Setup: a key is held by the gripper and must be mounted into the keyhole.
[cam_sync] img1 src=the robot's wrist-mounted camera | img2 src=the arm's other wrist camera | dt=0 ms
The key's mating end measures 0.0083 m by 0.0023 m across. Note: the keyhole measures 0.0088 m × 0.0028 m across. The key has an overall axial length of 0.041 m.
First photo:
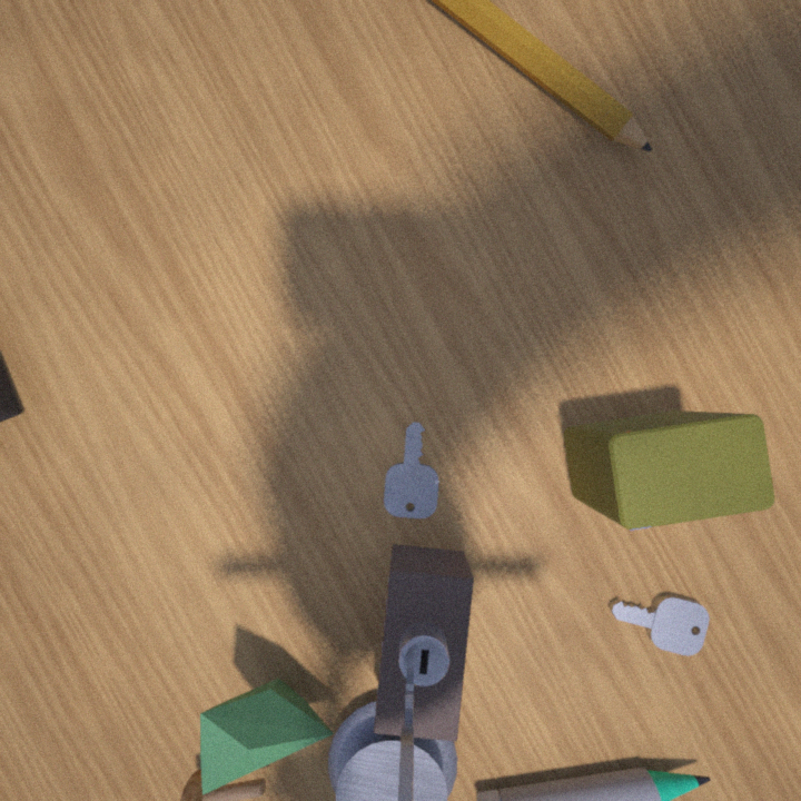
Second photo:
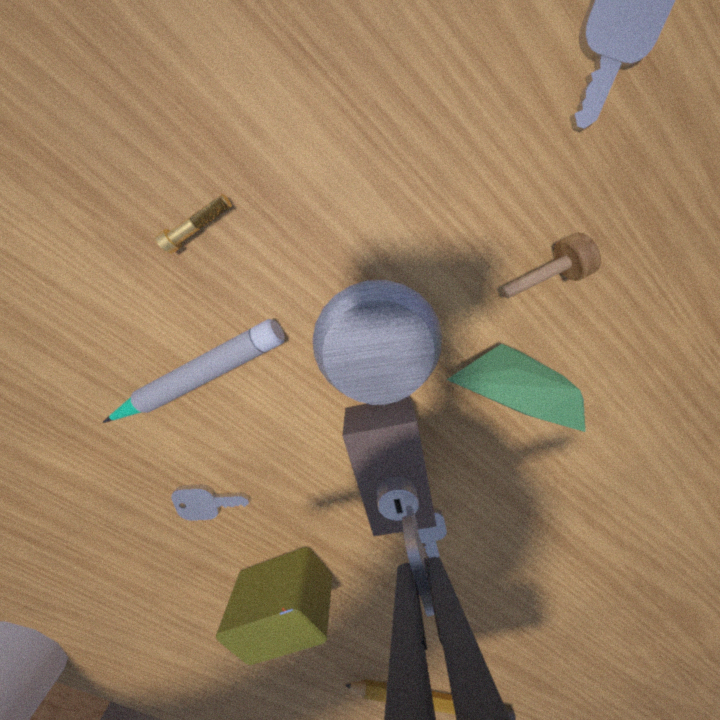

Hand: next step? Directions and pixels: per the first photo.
Swing the key's back end 4° right and 21° closer to the camera, pivoting on its leading end. Twist it 6° clockwise, as seen from its back end. Shift the key 4.9 mm right and 0.8 mm farther from the camera. Then slide it straight in.
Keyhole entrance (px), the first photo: (424, 661)
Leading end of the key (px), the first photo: (410, 668)
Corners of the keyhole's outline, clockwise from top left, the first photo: (421, 649), (429, 649), (427, 674), (418, 673)
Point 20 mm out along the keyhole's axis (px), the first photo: (428, 716)
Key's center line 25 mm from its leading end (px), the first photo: (407, 772)
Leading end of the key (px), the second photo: (410, 511)
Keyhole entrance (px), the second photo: (398, 506)
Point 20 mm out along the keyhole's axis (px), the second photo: (404, 551)
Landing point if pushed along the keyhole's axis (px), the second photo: (409, 504)
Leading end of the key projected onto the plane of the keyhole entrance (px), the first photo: (410, 660)
